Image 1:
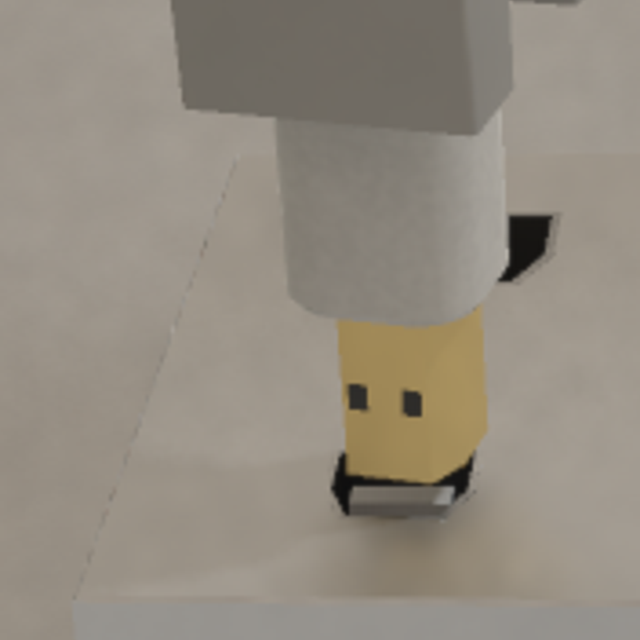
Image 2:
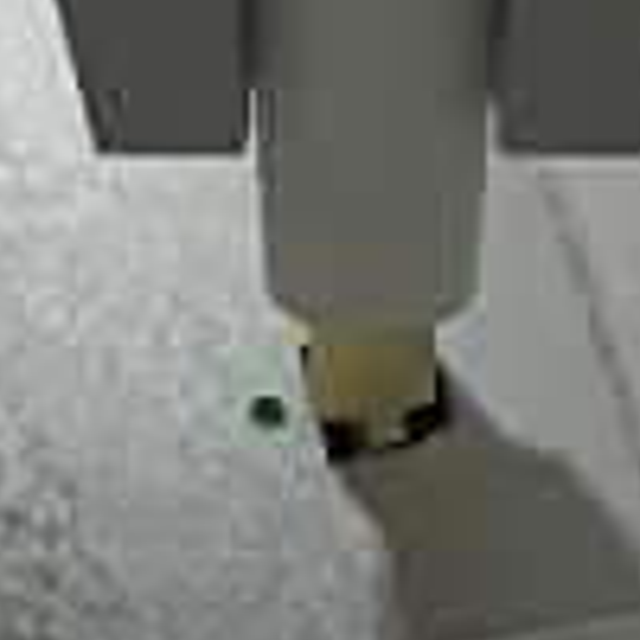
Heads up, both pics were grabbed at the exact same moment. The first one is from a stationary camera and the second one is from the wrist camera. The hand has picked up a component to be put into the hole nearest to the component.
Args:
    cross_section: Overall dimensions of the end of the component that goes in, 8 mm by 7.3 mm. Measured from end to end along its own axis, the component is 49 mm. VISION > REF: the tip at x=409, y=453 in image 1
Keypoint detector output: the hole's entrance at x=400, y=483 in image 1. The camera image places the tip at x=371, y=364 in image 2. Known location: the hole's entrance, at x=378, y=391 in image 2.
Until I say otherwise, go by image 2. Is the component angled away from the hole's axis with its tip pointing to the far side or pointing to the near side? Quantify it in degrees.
0 degrees
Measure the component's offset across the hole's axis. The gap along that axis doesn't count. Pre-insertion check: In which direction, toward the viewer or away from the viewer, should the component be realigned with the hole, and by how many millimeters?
Toward the viewer, 0.6 mm
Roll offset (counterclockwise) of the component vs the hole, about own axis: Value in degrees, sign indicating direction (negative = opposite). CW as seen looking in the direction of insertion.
-13
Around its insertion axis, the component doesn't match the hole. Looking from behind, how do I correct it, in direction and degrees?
Counter-clockwise by 13°
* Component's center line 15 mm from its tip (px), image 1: x=395, y=238
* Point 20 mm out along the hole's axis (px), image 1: x=381, y=196
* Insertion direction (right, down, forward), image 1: [0.04, 0.91, 0.42]
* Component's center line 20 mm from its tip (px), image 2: x=371, y=150
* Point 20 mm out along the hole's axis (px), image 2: x=379, y=183
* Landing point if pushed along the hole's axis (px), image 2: x=371, y=383
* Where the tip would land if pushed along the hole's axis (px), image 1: x=411, y=481
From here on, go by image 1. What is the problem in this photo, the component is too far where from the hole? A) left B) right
B
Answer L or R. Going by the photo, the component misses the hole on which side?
R
